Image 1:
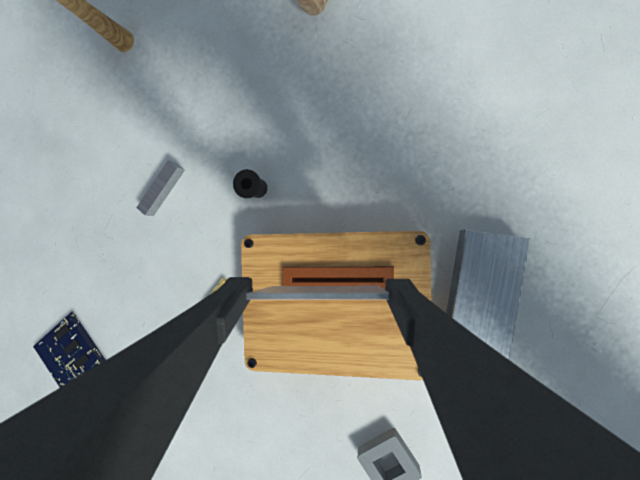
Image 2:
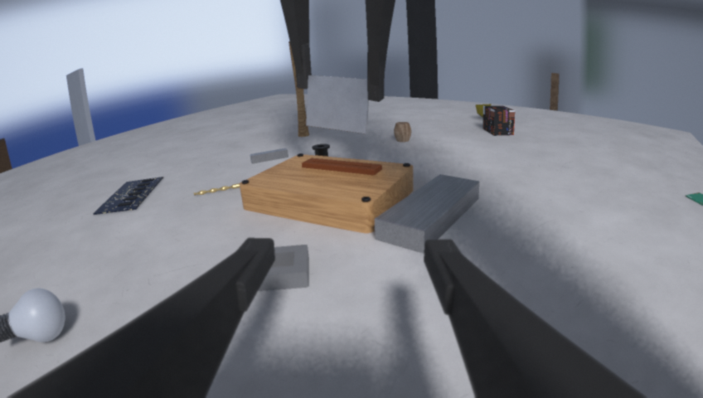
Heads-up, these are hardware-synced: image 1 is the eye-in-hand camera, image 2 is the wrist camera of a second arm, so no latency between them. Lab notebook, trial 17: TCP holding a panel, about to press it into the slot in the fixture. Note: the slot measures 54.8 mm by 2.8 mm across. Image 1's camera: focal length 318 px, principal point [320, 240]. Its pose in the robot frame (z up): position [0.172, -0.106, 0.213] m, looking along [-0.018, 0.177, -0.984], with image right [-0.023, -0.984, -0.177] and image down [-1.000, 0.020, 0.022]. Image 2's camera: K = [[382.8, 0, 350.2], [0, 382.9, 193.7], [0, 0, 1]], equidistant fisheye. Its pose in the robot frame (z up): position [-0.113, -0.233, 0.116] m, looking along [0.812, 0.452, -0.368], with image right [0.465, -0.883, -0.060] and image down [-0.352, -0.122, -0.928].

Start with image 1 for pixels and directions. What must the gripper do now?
Tilt the panel's rear end 5° left and 6° down in the image, pivoting on its leading end. Move the panel 2.4 mm right. Then guide it straight in.
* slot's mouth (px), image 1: [336, 279]
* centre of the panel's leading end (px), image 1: [324, 288]
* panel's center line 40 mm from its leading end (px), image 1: [316, 295]
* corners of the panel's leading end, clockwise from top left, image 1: [272, 286], [378, 285], [379, 290], [272, 290]
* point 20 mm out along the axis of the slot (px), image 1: [331, 285]
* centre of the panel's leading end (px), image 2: [335, 129]
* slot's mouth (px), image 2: [340, 163]
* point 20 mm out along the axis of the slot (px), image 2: [338, 139]
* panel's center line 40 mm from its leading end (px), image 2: [338, 79]
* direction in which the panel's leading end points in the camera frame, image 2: [-0.06, 0.94, 0.32]
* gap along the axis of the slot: 28.3 mm
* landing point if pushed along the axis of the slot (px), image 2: [337, 163]
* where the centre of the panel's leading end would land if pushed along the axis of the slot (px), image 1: [332, 280]
